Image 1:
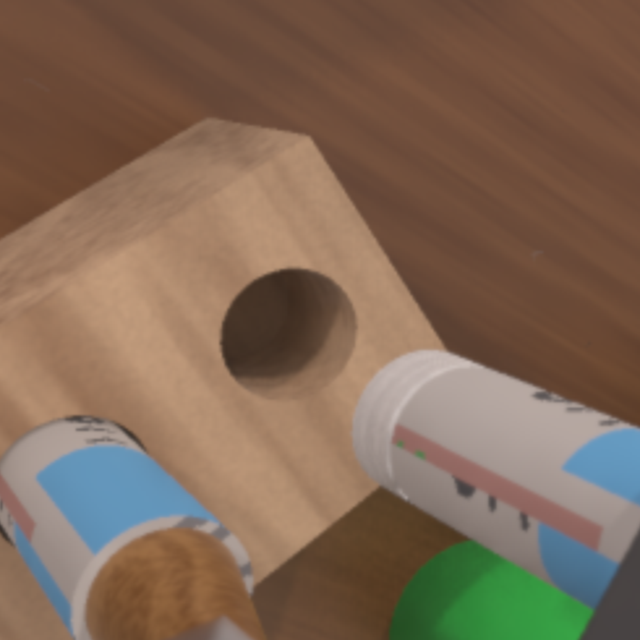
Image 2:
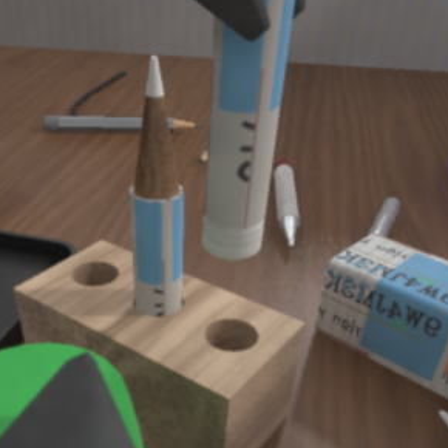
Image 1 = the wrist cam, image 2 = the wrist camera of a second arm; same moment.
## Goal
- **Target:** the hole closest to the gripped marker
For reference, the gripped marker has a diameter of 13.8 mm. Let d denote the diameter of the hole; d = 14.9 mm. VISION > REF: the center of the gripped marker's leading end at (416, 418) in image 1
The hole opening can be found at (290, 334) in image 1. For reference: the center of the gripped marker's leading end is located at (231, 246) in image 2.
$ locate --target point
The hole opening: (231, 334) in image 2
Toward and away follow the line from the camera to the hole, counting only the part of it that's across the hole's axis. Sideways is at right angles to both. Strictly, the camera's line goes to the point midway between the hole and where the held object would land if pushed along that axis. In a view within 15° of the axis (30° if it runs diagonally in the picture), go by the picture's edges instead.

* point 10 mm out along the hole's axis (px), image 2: (234, 304)
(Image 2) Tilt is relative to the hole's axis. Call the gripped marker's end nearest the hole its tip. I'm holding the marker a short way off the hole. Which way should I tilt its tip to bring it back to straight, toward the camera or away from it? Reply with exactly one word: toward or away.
toward
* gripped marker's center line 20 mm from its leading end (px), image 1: (527, 472)
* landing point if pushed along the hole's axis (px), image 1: (310, 361)
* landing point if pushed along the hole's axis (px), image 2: (223, 341)
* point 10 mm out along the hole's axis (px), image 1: (323, 351)
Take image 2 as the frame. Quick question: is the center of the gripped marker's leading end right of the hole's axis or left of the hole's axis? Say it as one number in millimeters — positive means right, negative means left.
-1.9
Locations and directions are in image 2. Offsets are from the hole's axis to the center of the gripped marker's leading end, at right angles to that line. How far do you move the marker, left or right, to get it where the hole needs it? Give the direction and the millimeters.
1.9 mm right
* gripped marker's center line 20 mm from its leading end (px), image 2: (238, 164)
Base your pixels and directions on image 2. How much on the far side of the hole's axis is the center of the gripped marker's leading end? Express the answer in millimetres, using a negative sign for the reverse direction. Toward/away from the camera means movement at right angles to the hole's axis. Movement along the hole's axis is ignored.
-3.3
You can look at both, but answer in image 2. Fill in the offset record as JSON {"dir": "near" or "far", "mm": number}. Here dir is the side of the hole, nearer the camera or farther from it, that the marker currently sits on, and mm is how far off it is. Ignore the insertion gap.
{"dir": "near", "mm": 3.3}
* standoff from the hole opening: 28.7 mm
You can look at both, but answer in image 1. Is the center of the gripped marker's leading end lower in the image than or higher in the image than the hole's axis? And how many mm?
1.6 mm lower
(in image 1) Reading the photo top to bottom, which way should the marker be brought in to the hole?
Toward the top
